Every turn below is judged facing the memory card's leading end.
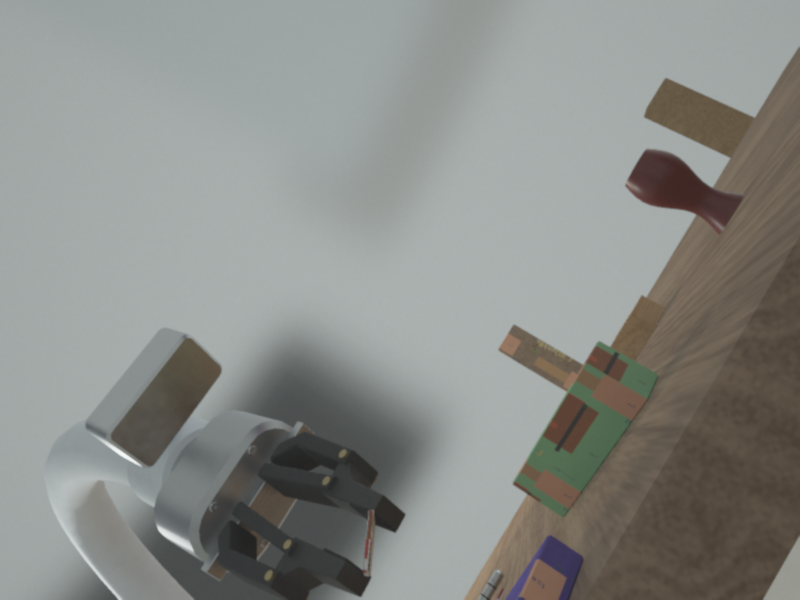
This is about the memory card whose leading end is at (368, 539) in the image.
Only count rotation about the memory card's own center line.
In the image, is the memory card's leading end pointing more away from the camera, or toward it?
toward
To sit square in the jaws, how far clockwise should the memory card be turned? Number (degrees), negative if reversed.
25
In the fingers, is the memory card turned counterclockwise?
yes
